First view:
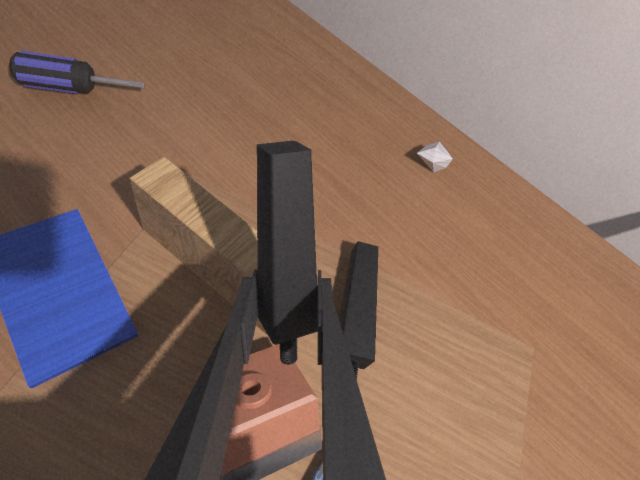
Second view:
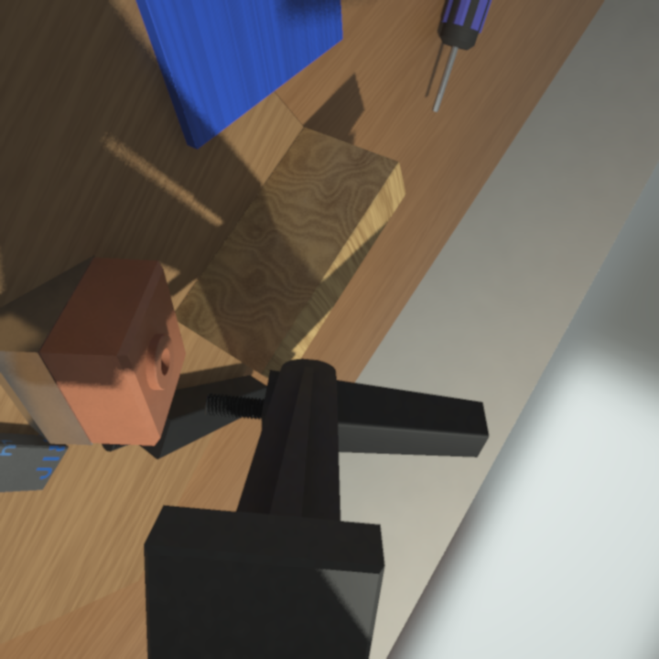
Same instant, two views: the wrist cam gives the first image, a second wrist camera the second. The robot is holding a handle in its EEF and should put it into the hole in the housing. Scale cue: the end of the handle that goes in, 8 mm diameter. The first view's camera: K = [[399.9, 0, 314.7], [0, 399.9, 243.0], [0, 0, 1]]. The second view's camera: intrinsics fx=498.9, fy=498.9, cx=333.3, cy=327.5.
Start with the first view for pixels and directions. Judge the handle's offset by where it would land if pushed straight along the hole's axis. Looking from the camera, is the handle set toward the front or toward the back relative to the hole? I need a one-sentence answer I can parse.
It is set toward the back.
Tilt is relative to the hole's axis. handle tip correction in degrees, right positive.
3
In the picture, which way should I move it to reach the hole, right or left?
left
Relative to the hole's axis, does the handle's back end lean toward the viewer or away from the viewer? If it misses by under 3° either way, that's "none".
none
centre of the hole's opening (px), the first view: (251, 387)
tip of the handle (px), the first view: (288, 358)
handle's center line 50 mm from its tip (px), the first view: (286, 263)
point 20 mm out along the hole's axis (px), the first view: (245, 354)
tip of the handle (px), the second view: (207, 404)
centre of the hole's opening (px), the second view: (165, 361)
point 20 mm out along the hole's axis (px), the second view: (226, 364)
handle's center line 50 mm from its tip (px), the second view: (350, 417)
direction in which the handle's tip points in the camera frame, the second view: [-0.99, -0.10, -0.02]
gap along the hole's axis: 12 mm
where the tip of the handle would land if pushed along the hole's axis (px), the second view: (173, 402)
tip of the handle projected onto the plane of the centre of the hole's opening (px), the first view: (290, 377)
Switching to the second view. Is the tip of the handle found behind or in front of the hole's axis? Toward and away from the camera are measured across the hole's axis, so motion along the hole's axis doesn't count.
behind
